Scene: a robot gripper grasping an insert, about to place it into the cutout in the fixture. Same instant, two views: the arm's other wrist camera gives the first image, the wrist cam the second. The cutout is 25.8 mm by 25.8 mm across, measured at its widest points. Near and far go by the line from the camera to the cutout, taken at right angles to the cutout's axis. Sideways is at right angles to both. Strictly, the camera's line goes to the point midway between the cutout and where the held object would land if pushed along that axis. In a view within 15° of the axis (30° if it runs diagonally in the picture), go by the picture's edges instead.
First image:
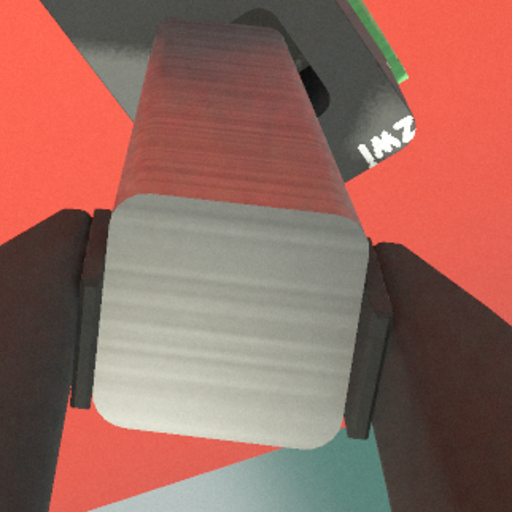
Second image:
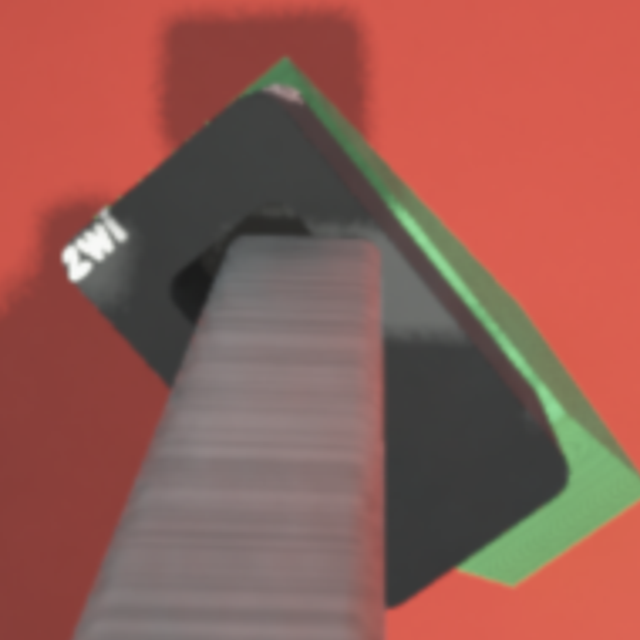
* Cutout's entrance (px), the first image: (245, 89)
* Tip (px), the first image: (214, 85)
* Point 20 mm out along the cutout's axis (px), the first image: (249, 128)
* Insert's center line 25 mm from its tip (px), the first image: (216, 117)
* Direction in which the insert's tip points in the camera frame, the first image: [0.06, -0.23, 0.97]
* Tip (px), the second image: (304, 308)
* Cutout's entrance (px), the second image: (268, 299)
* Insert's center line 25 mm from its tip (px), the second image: (292, 375)
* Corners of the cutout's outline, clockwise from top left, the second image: (159, 287), (277, 191), (377, 311), (260, 401)
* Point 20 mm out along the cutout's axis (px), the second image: (253, 332)
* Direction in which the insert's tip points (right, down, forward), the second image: [-0.01, -0.42, 0.91]
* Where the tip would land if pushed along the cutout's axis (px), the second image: (305, 305)
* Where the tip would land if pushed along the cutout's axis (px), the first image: (214, 82)

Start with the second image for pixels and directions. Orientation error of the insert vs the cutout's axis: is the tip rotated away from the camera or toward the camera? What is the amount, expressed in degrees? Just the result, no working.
7° toward

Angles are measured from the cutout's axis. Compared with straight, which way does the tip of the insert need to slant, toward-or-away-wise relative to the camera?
Away from the camera

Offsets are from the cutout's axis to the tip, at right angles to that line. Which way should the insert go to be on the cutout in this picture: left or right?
left

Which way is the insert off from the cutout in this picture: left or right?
right
